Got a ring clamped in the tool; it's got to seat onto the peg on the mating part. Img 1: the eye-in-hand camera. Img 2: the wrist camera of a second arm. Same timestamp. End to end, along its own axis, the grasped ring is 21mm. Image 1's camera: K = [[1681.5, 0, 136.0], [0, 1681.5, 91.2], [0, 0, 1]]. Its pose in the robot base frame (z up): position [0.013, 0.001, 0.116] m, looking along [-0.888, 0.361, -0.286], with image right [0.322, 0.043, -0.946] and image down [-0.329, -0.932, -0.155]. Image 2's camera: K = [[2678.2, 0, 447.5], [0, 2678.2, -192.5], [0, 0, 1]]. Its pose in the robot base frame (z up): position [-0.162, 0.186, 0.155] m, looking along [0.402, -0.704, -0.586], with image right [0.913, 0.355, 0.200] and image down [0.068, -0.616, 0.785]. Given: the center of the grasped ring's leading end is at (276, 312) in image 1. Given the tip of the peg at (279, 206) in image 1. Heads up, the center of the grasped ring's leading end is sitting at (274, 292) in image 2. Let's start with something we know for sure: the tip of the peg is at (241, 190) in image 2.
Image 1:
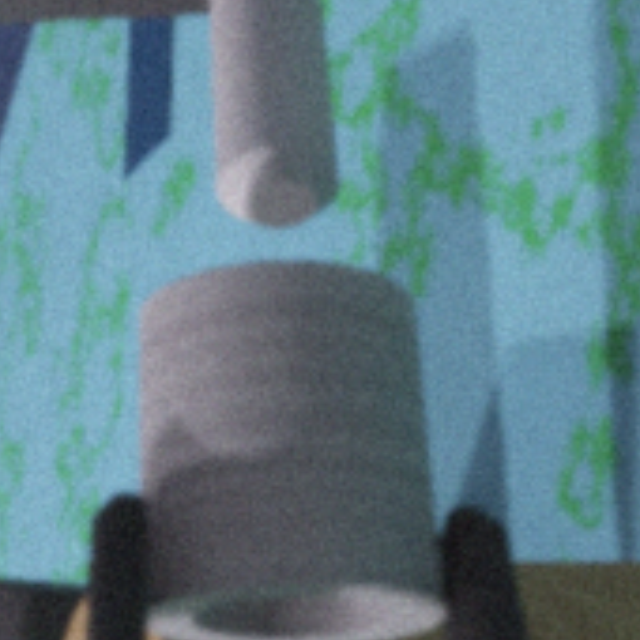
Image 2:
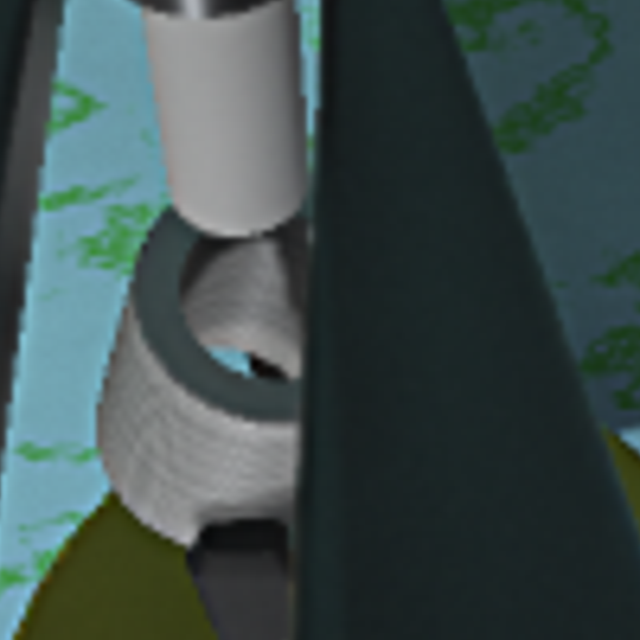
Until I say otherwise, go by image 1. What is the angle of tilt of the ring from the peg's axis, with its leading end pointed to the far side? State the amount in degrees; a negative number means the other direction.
-13

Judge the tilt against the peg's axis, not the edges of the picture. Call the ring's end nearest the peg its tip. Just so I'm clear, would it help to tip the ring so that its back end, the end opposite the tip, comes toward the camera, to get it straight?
Yes

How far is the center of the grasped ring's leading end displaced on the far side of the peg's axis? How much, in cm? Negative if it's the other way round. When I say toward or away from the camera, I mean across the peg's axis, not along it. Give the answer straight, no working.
-0.18

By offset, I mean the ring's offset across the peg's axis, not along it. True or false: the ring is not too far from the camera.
True

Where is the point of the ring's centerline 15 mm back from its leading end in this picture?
(287, 521)

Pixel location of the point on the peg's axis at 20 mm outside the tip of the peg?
(295, 435)

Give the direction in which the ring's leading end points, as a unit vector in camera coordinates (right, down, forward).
[-0.01, -0.87, 0.49]

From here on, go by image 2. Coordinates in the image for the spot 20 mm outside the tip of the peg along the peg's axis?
(258, 344)

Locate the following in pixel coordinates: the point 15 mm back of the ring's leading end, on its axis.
(239, 389)

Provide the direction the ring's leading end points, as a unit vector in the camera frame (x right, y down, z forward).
[0.22, -0.61, -0.76]

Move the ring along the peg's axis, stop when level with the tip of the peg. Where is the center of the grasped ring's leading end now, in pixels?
(264, 205)

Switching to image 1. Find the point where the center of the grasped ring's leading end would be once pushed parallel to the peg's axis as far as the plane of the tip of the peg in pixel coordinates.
(268, 191)

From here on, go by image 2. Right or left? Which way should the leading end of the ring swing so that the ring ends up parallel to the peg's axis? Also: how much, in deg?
13 deg left
